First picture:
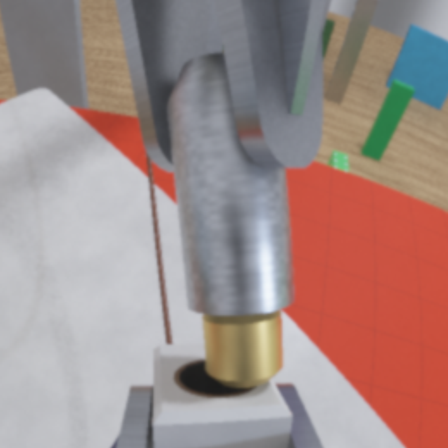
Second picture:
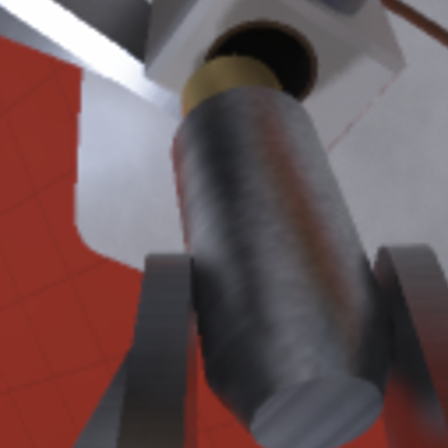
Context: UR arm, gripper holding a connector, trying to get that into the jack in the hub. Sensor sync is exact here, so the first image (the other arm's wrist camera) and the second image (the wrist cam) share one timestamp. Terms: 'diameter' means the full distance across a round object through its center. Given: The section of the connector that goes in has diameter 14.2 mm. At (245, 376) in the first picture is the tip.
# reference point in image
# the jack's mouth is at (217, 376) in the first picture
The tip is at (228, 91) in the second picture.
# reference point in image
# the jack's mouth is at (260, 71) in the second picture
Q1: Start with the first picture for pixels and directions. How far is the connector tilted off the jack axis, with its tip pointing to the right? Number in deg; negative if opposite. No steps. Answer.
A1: +5
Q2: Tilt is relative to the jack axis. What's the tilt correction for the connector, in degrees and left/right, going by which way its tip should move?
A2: 5° left
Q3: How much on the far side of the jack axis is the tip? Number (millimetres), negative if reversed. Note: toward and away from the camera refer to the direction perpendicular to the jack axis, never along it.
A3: -1
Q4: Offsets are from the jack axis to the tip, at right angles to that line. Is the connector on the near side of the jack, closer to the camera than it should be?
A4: Yes
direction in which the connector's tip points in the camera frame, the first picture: [0.10, 0.97, 0.21]
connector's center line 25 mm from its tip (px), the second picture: (259, 203)
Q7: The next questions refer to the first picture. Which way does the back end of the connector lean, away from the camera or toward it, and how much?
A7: Away from the camera, 4 degrees.
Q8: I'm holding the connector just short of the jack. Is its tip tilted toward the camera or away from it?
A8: Toward the camera.
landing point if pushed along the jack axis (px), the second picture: (228, 88)
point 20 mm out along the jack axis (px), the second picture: (270, 156)
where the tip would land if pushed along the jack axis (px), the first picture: (244, 380)
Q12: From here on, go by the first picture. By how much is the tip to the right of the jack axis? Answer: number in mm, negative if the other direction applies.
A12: +5
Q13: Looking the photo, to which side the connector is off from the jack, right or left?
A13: Right
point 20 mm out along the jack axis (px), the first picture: (218, 271)
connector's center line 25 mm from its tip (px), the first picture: (236, 239)
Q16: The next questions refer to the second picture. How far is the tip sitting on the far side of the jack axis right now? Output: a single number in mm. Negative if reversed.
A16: +3
